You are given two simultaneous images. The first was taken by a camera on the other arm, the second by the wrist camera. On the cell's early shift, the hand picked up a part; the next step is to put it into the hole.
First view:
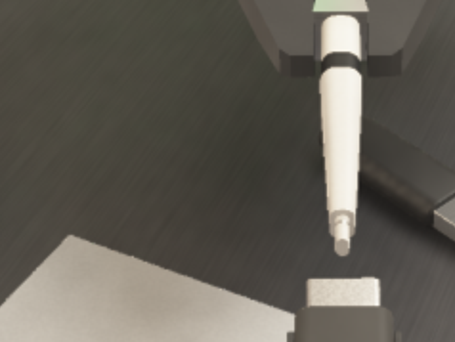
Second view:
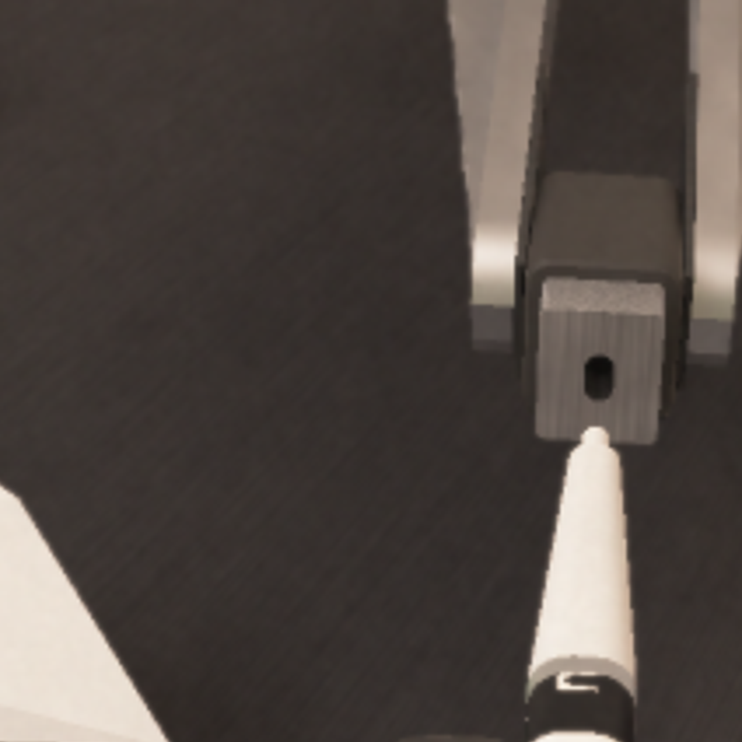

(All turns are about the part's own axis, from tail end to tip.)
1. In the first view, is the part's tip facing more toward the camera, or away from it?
toward

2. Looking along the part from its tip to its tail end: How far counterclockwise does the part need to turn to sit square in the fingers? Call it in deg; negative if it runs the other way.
0
